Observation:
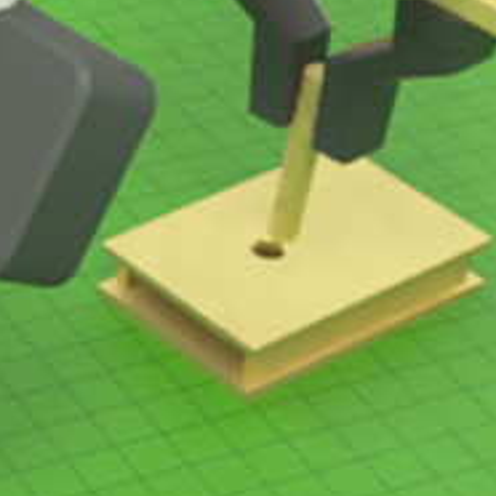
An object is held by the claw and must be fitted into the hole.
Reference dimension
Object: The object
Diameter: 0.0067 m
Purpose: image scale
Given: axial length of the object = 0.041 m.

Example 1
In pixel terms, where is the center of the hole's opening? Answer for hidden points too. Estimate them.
(268, 248)
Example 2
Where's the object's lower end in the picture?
(280, 241)
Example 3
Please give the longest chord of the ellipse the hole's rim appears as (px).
35 px
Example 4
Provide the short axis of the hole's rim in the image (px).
19 px
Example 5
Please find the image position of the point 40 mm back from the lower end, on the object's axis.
(320, 79)
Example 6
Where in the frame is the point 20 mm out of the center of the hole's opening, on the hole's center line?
(279, 169)
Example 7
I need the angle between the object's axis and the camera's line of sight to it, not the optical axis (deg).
56°
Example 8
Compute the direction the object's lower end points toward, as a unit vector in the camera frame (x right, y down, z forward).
[-0.12, 0.81, 0.58]
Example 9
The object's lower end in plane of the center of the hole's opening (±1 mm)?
no
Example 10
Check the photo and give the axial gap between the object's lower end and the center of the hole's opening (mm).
11.5 mm
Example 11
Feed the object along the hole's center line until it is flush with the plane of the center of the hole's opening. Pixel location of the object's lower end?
(273, 286)
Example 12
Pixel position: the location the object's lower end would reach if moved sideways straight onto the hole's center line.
(274, 203)
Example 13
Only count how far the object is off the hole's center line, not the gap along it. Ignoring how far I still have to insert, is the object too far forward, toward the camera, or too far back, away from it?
It's too far forward.
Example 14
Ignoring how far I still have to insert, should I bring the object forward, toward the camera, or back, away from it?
I should bring it back.
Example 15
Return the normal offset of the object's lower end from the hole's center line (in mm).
14.2 mm
